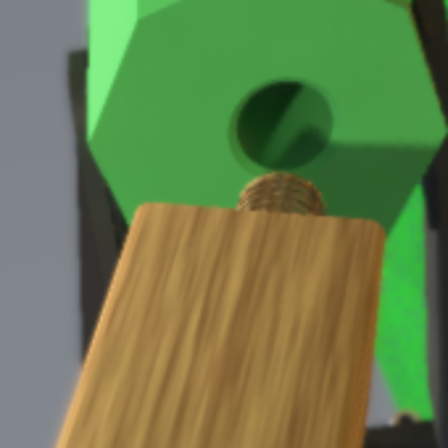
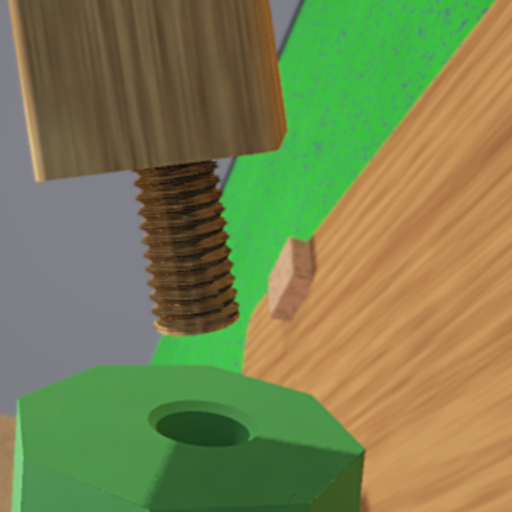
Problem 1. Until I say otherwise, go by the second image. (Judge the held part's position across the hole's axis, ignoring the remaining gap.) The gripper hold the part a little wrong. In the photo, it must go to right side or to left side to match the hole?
Right side
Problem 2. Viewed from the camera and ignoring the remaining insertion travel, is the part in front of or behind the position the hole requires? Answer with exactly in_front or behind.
in_front
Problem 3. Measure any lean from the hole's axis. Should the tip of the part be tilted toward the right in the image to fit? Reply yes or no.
no
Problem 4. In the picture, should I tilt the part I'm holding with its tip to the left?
Yes
